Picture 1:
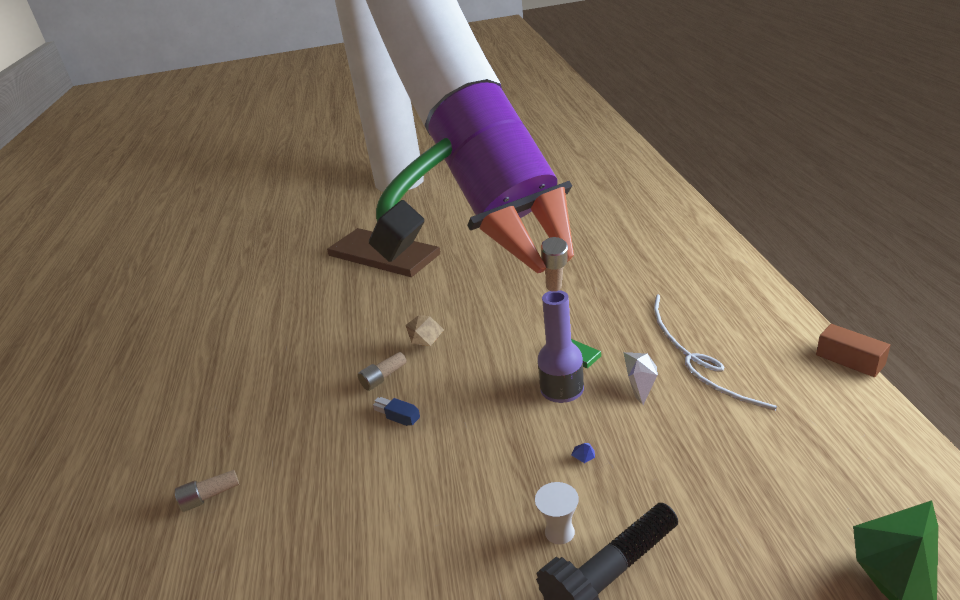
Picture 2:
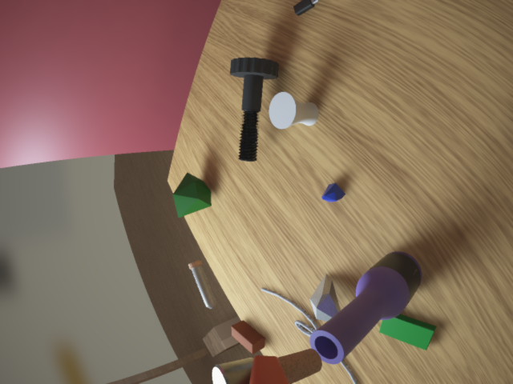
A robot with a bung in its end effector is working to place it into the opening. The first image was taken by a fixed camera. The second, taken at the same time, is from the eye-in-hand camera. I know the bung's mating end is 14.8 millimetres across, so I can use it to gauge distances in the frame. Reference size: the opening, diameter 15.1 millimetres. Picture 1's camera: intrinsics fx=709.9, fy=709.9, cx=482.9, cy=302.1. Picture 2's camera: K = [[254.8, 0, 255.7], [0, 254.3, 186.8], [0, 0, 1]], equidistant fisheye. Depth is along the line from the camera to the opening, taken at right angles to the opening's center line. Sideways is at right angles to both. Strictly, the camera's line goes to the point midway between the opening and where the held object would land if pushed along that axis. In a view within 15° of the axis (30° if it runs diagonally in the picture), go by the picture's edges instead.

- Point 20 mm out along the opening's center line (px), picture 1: (553, 277)
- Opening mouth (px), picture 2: (325, 347)
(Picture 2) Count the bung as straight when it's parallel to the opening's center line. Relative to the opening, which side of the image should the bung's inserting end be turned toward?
Left
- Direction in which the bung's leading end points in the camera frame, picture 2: [0.88, 0.07, 0.46]
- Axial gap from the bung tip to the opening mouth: 11 mm
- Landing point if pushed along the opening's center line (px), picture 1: (554, 296)
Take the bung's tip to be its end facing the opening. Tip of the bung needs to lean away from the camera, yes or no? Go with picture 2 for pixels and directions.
No
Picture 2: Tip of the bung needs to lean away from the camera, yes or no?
No
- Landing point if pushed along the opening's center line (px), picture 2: (327, 348)
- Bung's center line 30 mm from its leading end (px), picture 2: (257, 378)
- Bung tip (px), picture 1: (553, 285)
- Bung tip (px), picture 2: (313, 360)
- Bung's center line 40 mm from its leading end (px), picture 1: (554, 251)
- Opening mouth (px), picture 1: (555, 297)
